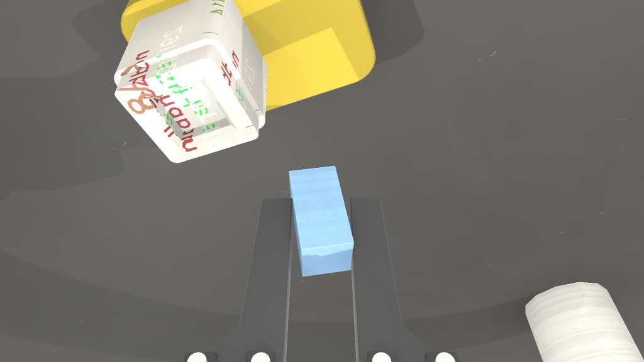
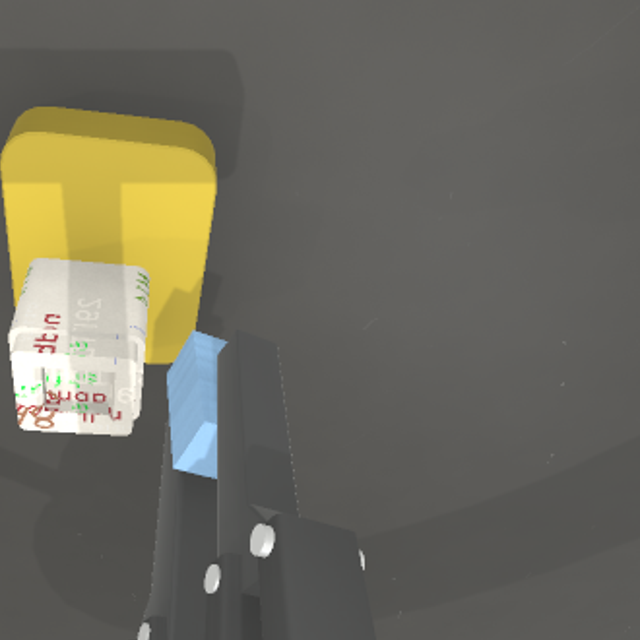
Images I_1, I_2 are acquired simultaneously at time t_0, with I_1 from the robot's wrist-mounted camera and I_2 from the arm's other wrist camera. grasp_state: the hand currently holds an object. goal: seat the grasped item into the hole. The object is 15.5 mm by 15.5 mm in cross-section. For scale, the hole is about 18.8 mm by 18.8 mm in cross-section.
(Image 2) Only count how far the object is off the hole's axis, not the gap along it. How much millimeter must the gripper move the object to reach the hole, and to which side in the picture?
34 mm to the left

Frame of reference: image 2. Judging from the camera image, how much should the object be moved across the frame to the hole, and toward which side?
34 mm toward the left

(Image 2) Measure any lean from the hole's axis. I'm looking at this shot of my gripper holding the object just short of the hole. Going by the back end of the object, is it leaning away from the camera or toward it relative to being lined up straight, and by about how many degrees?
Toward the camera, 5.3°

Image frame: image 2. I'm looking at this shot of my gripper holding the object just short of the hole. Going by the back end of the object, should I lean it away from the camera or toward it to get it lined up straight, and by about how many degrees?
Away from the camera, 5.3°

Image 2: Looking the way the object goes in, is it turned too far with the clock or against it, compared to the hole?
With it

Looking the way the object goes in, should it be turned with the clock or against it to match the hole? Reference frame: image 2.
Against it

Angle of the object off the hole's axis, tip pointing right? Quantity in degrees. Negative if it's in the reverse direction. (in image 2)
-3.5

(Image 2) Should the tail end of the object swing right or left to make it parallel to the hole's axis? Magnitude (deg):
Left, 3.5 degrees

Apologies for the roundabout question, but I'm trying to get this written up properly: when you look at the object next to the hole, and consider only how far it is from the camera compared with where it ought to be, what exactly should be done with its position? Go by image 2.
Move it farther from the camera
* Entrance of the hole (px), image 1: (190, 115)
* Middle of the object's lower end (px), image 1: (312, 183)
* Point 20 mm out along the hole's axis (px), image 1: (180, 159)
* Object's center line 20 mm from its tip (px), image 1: (321, 230)
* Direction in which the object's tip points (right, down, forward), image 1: [-0.16, -0.74, 0.66]
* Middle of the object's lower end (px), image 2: (207, 361)
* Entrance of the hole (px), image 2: (75, 396)
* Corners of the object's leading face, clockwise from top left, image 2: (192, 329), (248, 348), (220, 390), (166, 374)
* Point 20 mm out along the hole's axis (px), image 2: (65, 453)
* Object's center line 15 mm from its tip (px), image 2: (213, 402)
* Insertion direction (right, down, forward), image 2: [-0.04, -0.69, 0.72]
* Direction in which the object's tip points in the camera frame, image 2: [-0.11, -0.63, 0.77]
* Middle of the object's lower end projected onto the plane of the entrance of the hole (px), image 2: (206, 333)
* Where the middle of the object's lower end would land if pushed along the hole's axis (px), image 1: (311, 162)
